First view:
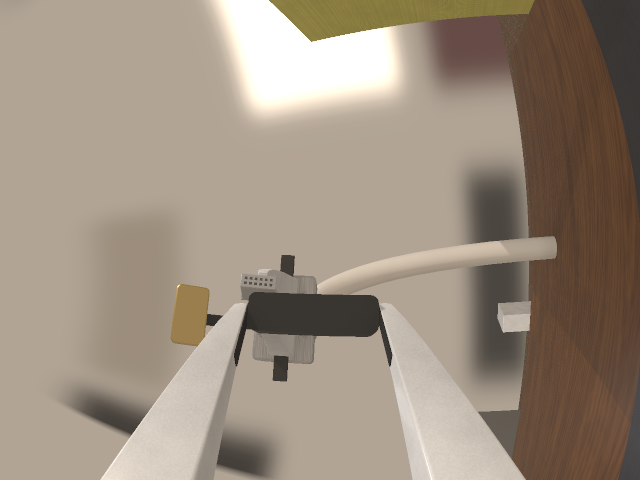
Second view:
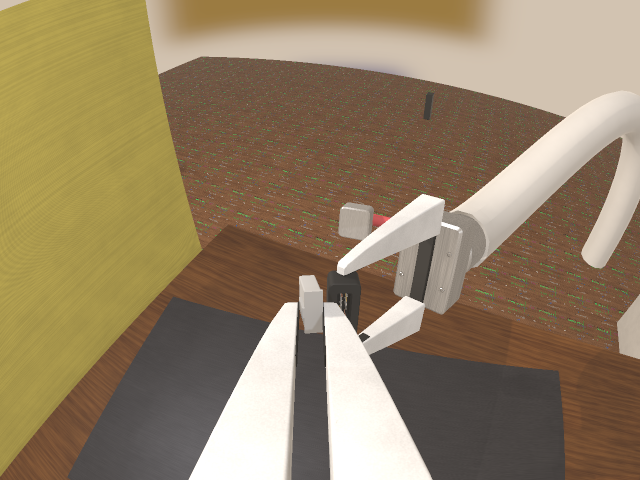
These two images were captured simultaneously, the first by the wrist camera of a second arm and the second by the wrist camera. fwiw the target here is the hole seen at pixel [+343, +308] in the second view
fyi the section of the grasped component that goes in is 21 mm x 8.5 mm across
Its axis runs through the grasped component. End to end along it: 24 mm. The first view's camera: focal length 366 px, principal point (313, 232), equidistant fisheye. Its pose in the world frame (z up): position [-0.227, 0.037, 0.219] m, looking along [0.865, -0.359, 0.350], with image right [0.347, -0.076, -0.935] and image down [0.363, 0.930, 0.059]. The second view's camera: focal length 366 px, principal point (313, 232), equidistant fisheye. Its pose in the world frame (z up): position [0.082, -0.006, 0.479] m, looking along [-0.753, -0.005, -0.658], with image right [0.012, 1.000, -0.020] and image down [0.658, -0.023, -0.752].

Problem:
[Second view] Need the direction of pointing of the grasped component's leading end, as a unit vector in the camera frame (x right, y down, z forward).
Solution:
[-0.15, -0.24, 0.96]
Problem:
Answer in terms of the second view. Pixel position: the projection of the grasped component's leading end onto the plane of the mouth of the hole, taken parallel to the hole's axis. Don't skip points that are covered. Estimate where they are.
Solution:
(307, 281)
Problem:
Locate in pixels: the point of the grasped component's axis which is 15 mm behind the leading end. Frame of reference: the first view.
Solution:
(258, 290)
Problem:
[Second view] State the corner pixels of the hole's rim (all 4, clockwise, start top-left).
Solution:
(337, 293), (352, 293), (350, 322), (335, 322)
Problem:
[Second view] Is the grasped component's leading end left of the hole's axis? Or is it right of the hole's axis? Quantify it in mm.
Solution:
Left, 20.4 mm
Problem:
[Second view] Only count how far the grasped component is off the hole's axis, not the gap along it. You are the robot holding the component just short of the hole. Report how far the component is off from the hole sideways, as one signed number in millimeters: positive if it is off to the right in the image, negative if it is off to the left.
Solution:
-20.4 mm
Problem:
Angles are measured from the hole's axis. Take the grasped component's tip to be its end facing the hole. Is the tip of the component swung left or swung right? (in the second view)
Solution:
It's swung left.
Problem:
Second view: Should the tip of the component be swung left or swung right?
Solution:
It should be swung right.
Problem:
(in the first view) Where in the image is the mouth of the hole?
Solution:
(285, 317)
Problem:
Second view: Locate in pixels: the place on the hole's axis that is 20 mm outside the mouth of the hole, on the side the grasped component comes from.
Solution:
(346, 328)
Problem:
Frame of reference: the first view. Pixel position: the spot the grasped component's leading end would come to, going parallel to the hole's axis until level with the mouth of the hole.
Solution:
(254, 276)
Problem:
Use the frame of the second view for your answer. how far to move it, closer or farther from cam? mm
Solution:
farther, 20.7 mm
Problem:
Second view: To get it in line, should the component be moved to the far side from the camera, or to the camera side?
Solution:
To the far side from the camera, 20.7 mm.
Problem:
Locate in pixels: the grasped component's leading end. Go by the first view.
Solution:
(258, 281)
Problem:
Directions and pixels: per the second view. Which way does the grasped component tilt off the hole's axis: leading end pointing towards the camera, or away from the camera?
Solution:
Away
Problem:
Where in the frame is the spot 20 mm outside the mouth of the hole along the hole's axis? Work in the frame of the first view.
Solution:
(289, 321)
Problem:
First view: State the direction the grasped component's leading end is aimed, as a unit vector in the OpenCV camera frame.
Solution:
[0.12, -0.48, -0.87]
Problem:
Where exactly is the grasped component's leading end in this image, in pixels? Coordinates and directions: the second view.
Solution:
(307, 293)
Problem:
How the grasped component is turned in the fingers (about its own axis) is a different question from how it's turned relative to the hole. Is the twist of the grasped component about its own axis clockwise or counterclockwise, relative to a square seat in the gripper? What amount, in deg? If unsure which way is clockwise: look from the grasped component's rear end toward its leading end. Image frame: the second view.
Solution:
Counterclockwise, 1 degree
